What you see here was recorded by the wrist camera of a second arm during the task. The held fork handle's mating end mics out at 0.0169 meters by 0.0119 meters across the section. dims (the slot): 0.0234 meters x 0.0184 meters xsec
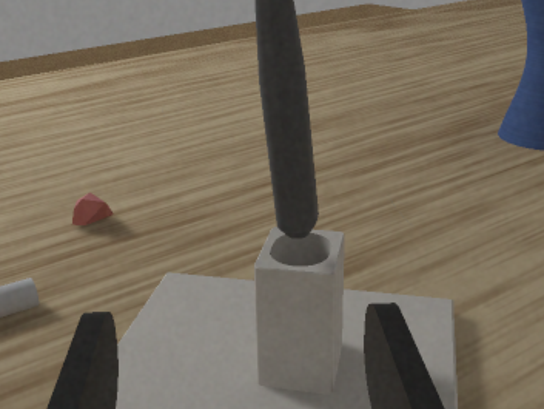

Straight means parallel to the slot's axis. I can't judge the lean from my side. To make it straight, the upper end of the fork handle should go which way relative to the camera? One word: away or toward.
away
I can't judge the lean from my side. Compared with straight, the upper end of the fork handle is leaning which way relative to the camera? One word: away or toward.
toward
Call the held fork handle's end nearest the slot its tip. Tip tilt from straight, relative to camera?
5° away from the camera.
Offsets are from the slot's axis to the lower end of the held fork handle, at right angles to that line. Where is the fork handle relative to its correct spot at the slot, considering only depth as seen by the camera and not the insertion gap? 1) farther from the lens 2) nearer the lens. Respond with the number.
2
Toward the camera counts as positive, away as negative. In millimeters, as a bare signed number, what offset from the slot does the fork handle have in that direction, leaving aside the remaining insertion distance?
3.3
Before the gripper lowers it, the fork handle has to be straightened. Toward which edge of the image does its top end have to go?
Right
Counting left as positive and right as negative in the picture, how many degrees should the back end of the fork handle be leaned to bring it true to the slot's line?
-5°
